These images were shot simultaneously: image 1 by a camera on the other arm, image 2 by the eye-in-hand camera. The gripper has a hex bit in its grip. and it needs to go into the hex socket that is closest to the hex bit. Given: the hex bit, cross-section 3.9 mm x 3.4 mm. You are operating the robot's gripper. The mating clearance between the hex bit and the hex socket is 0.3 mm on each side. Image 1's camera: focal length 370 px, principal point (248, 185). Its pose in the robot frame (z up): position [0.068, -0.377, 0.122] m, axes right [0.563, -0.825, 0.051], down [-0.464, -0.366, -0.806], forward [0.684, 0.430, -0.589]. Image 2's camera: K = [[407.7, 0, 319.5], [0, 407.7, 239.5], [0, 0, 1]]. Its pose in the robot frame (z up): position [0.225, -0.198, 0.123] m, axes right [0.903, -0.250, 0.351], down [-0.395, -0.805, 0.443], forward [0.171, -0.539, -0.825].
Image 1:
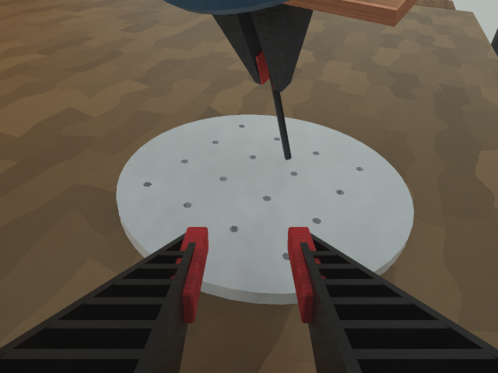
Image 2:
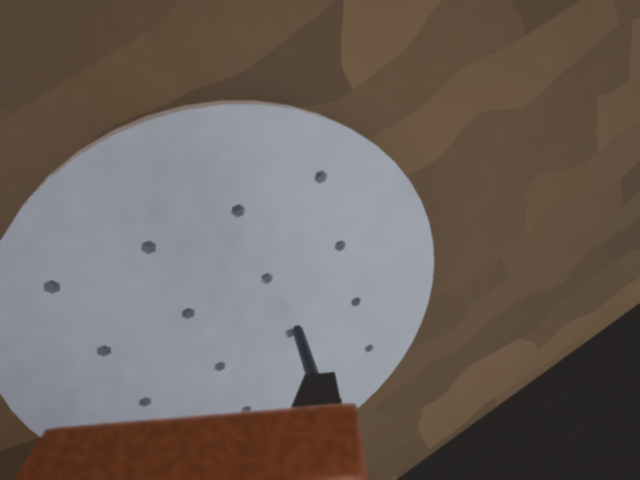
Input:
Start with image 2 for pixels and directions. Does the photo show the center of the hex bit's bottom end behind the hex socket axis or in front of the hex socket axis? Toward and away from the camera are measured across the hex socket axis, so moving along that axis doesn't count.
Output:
In front

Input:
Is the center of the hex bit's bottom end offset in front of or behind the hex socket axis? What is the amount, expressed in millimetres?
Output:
In front, 6 mm

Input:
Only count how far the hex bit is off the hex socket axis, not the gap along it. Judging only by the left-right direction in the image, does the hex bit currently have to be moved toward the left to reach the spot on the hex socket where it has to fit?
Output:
Yes

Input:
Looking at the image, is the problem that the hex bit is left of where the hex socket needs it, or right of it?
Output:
It's right of it.

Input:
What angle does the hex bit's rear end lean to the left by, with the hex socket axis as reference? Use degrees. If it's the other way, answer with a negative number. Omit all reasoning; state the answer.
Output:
4

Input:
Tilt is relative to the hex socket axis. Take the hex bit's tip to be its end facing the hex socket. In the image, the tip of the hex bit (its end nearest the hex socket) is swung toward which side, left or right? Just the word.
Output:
right

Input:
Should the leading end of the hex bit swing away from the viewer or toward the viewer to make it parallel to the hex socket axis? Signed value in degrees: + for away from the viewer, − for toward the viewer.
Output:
-16

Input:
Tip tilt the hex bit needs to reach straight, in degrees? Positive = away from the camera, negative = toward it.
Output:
-16°

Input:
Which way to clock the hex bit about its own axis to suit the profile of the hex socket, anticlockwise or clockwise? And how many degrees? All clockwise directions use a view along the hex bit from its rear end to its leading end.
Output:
Can't tell exactly from this view: probably between 12 degrees clockwise and 19 degrees anticlockwise. I'd look again from closer, or from another side.

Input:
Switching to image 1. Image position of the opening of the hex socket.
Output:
(293, 173)

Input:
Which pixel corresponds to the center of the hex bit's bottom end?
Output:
(288, 158)

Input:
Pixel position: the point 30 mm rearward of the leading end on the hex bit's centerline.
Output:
(278, 108)

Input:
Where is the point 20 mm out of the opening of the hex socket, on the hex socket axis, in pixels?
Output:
(298, 142)

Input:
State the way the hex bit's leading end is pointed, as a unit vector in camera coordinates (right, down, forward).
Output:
[0.21, 0.84, 0.50]

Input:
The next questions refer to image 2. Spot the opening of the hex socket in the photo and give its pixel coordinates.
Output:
(290, 333)

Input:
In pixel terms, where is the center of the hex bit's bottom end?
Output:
(297, 329)

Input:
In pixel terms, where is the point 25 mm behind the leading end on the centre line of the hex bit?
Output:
(309, 366)

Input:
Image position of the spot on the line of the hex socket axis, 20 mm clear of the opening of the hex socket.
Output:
(307, 370)

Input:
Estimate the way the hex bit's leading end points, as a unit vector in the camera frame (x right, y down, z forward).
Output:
[-0.20, -0.24, 0.95]

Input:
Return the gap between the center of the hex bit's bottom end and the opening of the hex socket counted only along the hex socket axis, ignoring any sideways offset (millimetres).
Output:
6 mm

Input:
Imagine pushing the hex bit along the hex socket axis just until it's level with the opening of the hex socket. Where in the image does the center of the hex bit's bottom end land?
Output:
(292, 319)

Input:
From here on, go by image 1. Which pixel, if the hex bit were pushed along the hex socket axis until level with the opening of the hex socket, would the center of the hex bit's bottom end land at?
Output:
(287, 167)

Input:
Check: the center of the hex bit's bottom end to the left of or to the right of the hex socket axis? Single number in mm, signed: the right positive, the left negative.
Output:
-4
